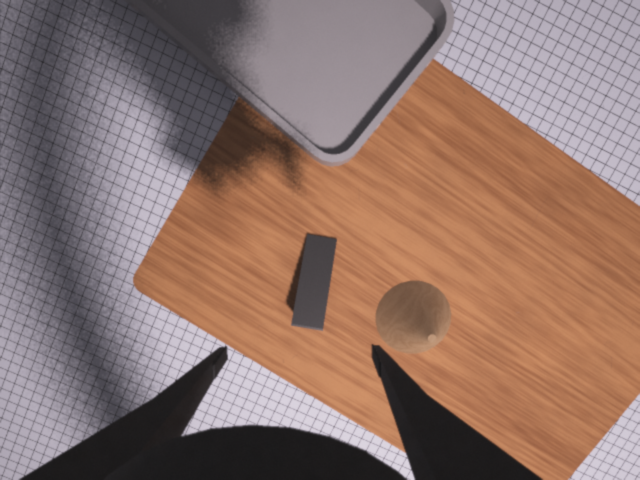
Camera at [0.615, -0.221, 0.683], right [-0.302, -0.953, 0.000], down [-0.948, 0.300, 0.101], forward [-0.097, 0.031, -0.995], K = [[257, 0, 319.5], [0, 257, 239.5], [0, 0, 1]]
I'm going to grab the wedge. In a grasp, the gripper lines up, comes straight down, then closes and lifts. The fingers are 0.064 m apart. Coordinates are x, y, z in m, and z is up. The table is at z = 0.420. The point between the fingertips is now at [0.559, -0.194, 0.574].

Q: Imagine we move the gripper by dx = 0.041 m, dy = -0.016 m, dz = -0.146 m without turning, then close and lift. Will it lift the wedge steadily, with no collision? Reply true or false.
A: false

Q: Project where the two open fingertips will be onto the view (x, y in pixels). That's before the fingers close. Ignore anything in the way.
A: [281, 231] and [346, 230]

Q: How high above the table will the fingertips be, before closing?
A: 0.008 m
